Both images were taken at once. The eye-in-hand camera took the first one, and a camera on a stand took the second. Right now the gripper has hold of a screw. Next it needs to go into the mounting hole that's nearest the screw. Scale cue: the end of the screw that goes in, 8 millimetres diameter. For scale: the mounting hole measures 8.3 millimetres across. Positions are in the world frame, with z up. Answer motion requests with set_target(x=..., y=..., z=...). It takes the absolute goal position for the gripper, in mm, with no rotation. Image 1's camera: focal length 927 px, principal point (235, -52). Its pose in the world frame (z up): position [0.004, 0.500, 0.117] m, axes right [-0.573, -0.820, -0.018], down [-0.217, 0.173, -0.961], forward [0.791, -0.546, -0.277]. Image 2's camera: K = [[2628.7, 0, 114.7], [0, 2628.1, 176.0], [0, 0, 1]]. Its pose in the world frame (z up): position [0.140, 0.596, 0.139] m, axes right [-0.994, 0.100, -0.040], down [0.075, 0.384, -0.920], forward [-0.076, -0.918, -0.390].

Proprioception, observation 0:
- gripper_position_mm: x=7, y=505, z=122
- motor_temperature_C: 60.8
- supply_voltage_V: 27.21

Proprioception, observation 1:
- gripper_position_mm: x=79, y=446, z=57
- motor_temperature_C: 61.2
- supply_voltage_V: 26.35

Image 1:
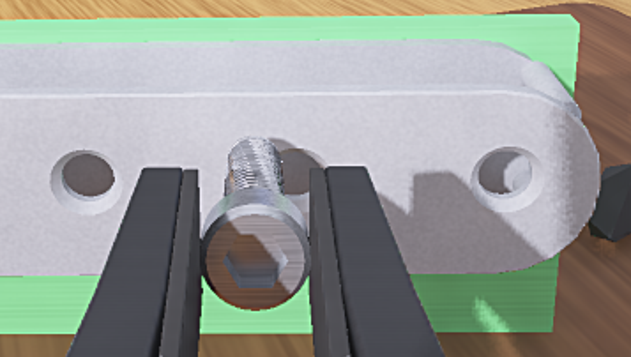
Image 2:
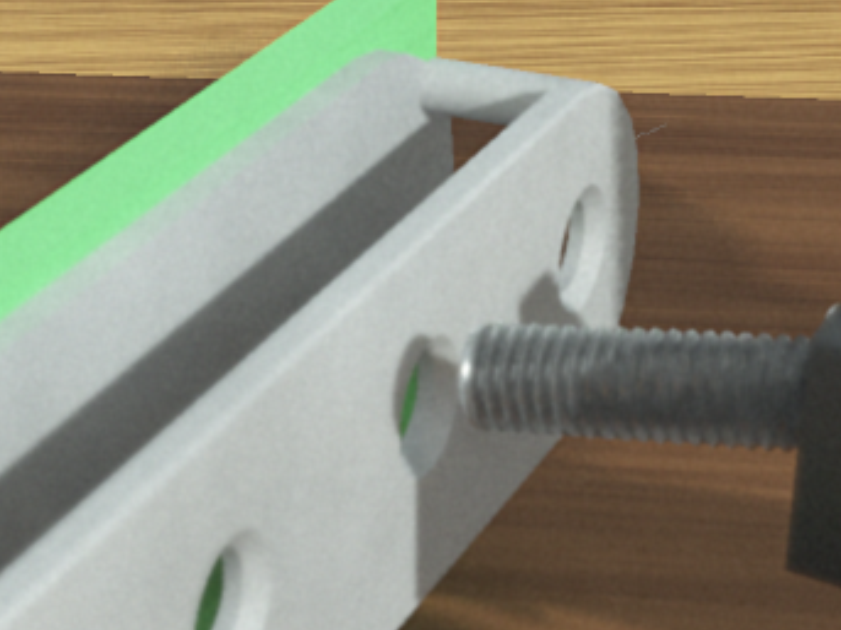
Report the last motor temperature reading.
61.2 C
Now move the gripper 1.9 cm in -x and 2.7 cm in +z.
set_target(x=60, y=446, z=84)
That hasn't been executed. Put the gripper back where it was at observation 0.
set_target(x=7, y=505, z=122)
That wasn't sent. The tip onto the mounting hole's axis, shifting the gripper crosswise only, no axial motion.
set_target(x=75, y=441, z=50)
